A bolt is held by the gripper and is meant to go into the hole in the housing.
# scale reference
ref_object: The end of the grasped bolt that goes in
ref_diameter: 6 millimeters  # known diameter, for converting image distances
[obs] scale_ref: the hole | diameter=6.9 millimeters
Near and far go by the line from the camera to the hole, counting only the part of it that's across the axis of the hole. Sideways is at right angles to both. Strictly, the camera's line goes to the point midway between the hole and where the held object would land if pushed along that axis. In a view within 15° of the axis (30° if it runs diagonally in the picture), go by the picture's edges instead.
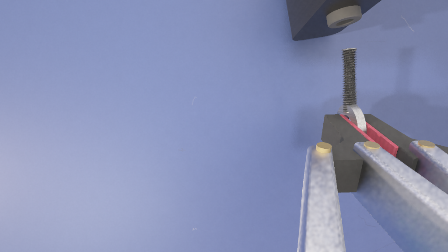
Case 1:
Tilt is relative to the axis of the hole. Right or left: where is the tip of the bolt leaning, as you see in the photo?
right

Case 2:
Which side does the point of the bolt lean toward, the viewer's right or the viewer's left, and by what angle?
The viewer's right, 8°

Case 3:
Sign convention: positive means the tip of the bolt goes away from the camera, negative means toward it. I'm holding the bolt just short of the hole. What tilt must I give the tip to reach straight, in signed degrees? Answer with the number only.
6

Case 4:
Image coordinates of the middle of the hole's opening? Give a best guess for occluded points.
(344, 22)

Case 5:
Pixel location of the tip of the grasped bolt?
(349, 48)

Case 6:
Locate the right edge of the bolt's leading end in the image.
(357, 47)

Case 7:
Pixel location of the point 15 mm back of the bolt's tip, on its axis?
(349, 86)

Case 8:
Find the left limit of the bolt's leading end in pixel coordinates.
(341, 49)

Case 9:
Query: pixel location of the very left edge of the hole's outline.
(335, 25)

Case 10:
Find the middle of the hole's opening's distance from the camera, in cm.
13.3 cm

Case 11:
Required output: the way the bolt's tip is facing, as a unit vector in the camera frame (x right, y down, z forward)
[-0.08, -0.99, -0.15]

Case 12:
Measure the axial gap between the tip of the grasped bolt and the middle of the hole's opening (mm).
11

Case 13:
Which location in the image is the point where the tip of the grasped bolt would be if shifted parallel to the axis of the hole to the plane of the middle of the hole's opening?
(344, 22)
